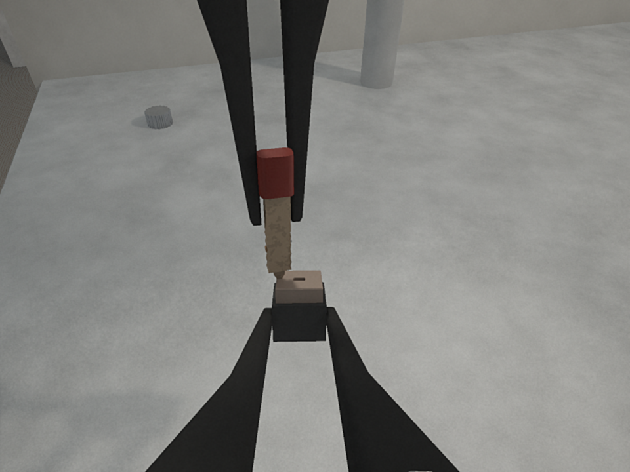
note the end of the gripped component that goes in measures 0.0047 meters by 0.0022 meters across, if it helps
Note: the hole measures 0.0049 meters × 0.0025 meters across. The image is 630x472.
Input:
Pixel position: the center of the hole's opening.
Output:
(299, 279)

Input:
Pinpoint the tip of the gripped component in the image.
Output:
(279, 278)

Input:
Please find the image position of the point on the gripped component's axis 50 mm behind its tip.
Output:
(275, 164)

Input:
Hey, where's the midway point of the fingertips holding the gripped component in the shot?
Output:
(276, 221)

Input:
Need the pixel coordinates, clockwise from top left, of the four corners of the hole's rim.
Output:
(293, 277), (305, 277), (305, 280), (292, 280)

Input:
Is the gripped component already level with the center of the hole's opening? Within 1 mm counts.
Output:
Yes

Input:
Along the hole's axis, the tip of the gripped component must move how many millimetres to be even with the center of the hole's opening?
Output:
0.3 mm

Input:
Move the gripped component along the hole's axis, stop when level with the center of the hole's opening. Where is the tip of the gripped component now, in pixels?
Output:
(279, 278)

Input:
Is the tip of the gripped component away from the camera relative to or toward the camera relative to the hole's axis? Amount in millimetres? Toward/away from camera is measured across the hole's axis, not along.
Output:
Away, 0.7 mm

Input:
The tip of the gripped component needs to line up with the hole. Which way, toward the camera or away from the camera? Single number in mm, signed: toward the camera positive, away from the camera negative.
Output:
+0.7

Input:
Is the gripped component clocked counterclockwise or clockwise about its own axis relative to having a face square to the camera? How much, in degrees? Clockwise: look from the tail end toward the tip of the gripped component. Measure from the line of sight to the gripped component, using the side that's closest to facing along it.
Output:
Can't tell exactly from this view: probably between 4° counterclockwise and 45° counterclockwise. I'd look again from closer, or from another side.

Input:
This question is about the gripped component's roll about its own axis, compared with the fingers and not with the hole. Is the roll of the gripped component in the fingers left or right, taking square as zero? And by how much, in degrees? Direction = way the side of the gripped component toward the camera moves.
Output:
Can't tell exactly from this view: probably between 4° left and 36° right. I'd look again from closer, or from another side.

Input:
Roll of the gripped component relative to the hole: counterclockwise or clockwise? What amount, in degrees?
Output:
Can't tell exactly from this view: somewhere between 14° clockwise and 26° counterclockwise. A closer look or another angle would help.

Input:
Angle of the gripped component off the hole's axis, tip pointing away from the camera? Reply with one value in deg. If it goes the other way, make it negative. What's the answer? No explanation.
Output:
+12

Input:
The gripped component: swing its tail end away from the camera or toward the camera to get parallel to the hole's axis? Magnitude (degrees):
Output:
Away, 12°
